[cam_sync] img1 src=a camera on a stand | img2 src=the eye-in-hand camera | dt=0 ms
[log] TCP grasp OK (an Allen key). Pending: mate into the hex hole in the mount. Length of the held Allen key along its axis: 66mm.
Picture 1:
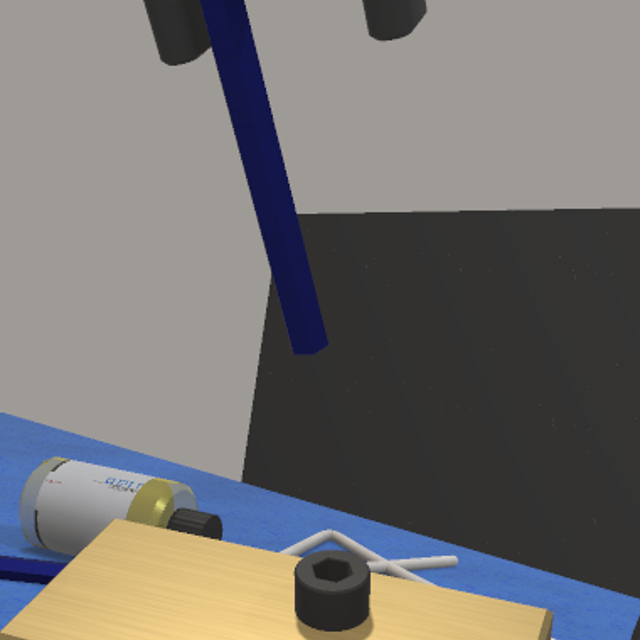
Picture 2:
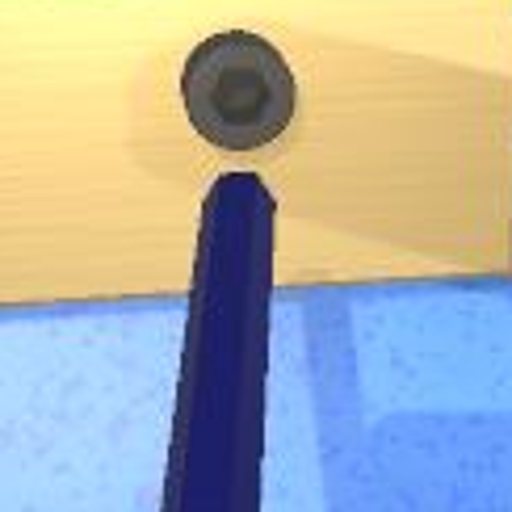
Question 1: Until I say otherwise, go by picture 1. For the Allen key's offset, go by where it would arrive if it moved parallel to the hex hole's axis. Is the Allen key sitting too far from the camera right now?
Yes

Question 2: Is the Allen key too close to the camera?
No.

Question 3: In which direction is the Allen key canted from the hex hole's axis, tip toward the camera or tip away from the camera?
Away

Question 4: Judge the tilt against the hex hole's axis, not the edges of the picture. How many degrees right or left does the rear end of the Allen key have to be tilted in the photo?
12° right.

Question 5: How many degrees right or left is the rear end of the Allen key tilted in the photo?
12° left.
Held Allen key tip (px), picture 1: (310, 346)
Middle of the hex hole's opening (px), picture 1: (332, 569)
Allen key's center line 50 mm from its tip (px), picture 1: (236, 60)
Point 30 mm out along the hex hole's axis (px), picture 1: (332, 421)
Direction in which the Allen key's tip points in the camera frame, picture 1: [0.22, 0.84, 0.50]
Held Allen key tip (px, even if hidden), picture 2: (239, 199)
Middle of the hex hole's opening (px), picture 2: (240, 97)
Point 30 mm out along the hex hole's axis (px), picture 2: (267, 160)
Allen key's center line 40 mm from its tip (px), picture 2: (214, 470)
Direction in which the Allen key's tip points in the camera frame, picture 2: [0.00, -0.55, 0.84]
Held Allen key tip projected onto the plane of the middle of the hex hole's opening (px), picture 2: (207, 99)
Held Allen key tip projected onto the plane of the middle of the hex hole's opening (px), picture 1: (311, 565)
